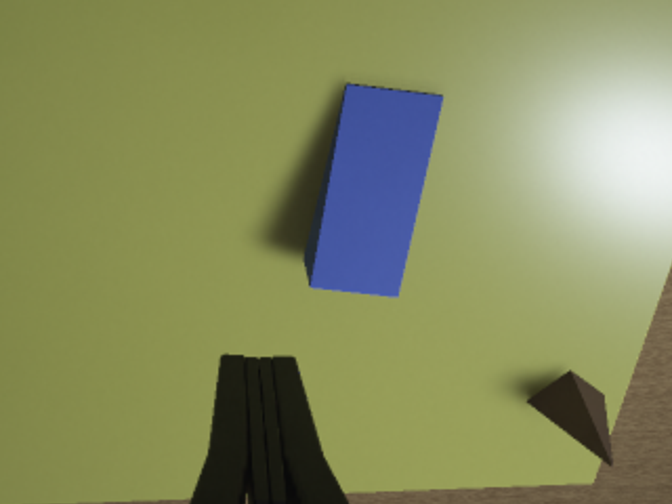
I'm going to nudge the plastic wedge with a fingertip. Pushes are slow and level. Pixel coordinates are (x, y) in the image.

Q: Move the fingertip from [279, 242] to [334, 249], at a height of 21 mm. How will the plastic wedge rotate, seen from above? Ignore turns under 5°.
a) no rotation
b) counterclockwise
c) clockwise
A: b
